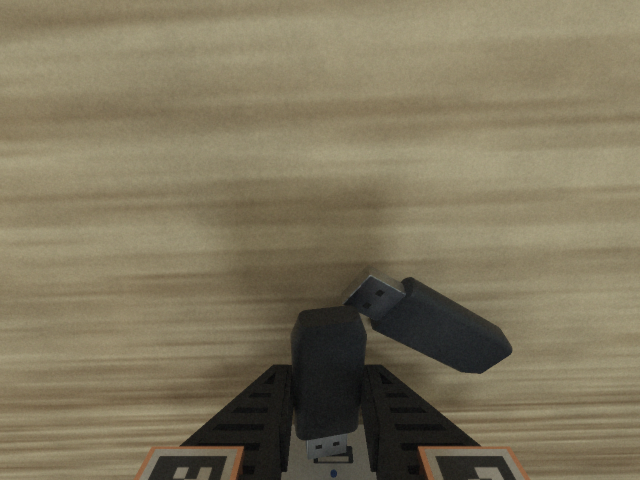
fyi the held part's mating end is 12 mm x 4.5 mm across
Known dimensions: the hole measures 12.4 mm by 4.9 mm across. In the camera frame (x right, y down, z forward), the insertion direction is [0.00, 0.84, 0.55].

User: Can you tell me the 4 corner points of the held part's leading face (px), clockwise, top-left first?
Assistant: x=305, y=445, x=343, y=438, x=346, y=453, x=307, y=460
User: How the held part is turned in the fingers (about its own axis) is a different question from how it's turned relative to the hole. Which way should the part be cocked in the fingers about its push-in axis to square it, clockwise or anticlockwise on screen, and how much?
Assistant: clockwise, 10.2°
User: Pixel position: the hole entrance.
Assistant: x=333, y=454
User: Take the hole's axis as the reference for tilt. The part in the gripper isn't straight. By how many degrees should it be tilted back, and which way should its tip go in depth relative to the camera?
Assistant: 5.9°, tip away from the camera
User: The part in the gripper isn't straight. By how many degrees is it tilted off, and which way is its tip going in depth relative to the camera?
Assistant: 5.9°, tip toward the camera
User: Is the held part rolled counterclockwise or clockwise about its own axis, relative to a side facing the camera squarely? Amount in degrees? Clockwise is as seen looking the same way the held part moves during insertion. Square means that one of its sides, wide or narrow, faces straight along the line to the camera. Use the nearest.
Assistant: 12.7° counterclockwise
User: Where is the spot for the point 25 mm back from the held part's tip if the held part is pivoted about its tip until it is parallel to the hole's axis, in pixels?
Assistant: x=326, y=403
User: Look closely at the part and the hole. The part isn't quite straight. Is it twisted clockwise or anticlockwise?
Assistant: anticlockwise
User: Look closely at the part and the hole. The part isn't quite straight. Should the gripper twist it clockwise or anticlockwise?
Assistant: clockwise
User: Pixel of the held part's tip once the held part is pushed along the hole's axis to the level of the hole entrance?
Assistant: x=325, y=453
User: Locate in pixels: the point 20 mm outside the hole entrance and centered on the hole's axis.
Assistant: x=334, y=420
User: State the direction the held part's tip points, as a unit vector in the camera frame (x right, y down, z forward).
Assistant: [-0.01, 0.89, 0.46]
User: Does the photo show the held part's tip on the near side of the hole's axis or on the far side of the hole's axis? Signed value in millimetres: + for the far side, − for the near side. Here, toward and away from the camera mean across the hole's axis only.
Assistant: 0.0
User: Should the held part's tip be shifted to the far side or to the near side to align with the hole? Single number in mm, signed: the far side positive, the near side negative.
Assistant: 0.0
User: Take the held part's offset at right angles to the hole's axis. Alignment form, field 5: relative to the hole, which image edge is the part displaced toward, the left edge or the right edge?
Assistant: Left edge
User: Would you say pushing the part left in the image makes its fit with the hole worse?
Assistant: Yes
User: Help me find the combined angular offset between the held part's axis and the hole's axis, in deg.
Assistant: 5.9
